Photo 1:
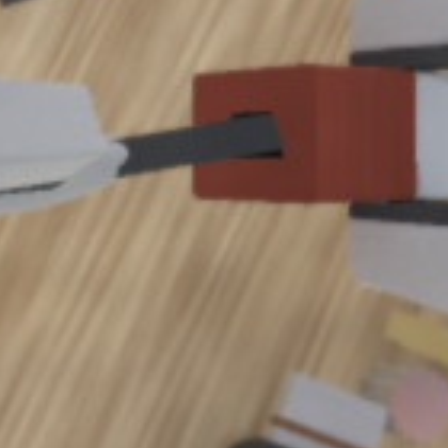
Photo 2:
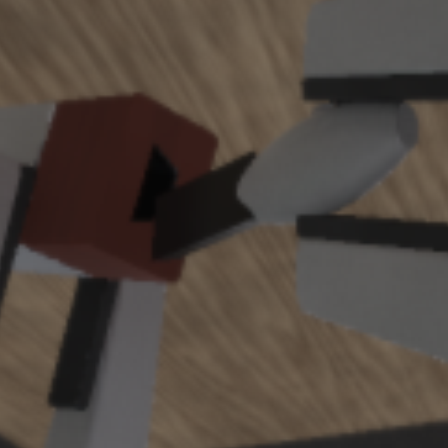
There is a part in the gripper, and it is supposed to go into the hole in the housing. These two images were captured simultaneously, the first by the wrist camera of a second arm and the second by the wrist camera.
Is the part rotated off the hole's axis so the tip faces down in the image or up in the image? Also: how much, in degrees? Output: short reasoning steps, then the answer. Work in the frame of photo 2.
Tip at [165, 234]
30 mm back along its center line: [363, 144]
If it were straight, that would be at [387, 241]
The difference has a component of 96.3 px up in the image
At about 11.21 px/mm, that's 96.3 / 11.21 = 8.6 mm
Its rear end leans asin(8.6 / 30) = 17° that way, so its tip points down in the image
So: Down, 17°
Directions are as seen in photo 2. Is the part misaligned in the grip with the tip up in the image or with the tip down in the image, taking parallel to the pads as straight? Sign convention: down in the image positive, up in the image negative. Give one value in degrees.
19
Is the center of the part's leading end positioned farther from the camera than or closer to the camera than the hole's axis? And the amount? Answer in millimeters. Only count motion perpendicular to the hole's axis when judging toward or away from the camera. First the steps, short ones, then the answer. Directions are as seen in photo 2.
Photo 2: tip at [165, 234], hole at [157, 188]
Photo 1: tip at [262, 132], hole at [250, 135]
Let g be the gap along the axis, d the offset away from photo 2's camera, and s the offset downward in photo 2
s ≈ 4.9 mm
In photo 2 it looks 0.8 mm out along the axis: 0.65 g + 0.76 d - 0.02 s = 0.8
In photo 1 it looks -0.3 mm across the axis (down is positive): -0.93 d - 0.37 s = -0.3
Solving: g = 3.3 mm, d = -1.6 mm
So: Closer, 1.6 mm
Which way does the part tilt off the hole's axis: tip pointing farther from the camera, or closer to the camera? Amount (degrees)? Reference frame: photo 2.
Farther, 3°
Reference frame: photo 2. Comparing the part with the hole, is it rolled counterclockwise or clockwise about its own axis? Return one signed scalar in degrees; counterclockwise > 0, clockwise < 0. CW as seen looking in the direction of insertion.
3
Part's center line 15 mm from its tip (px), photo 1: [116, 157]
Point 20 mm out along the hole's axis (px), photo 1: [84, 134]
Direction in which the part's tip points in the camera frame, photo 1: [0.91, -0.15, 0.38]
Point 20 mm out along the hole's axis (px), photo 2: [290, 187]
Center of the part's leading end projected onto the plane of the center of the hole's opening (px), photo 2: [145, 233]
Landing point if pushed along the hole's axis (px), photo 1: [287, 132]
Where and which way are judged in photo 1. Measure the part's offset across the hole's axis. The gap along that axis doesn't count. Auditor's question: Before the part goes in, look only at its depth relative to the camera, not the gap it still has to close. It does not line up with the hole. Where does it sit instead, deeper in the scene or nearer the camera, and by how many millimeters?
Nearer the camera, 5.2 mm
